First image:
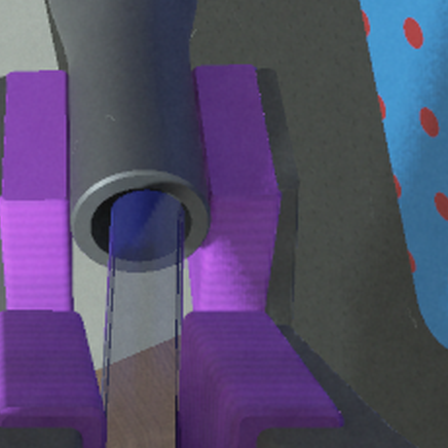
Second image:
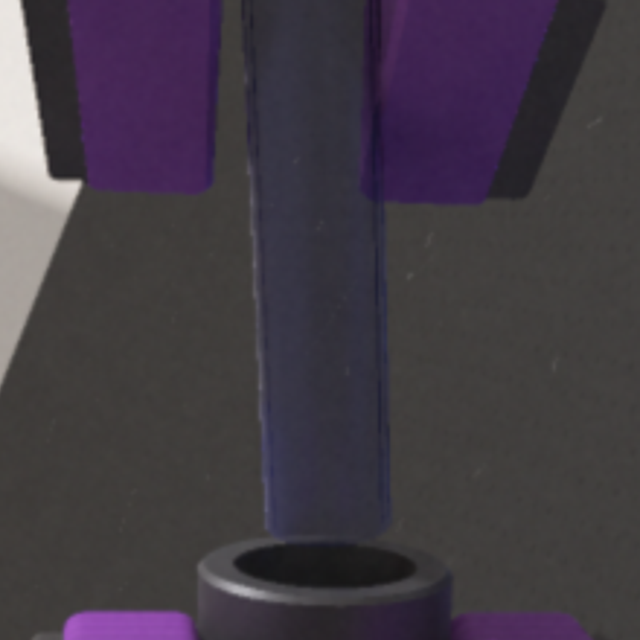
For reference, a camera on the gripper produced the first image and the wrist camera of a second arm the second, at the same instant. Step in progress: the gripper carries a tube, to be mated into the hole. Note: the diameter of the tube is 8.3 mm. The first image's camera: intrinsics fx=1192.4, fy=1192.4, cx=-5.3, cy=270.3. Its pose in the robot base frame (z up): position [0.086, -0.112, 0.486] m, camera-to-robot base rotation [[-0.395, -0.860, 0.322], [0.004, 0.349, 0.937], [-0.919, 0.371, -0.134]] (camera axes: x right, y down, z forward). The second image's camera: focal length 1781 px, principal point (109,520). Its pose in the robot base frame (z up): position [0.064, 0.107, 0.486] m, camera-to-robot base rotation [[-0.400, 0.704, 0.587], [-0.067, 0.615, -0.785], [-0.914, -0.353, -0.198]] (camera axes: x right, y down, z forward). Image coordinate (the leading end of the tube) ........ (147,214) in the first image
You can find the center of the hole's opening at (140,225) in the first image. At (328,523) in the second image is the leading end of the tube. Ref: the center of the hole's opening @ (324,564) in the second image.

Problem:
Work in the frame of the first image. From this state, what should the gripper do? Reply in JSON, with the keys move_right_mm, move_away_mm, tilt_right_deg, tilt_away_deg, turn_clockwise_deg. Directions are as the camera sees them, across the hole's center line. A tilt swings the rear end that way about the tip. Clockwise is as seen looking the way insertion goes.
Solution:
{"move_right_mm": -0.9, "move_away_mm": 3.5, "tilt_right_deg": 5, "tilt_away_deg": -7, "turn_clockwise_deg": 0}
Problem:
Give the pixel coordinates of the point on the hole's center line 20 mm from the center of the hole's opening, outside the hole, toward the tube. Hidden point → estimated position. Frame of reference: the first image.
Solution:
(150,354)
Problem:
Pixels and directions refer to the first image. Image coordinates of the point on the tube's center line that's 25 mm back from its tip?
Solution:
(141,402)
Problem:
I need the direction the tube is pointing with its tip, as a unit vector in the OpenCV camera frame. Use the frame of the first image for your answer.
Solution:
[0.10, -0.79, 0.60]
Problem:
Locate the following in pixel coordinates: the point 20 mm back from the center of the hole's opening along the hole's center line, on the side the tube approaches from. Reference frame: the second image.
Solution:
(333,254)
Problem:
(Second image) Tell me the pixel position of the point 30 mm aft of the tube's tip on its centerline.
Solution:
(312,62)
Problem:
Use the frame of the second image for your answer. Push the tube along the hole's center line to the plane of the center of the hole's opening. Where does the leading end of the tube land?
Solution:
(327,550)
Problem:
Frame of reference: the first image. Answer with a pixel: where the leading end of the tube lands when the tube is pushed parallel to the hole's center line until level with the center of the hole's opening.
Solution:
(146,203)
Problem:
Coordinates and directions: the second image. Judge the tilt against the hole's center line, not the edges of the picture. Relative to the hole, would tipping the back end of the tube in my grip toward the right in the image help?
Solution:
Yes
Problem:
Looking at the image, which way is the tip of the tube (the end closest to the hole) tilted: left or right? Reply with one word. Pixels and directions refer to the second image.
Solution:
right
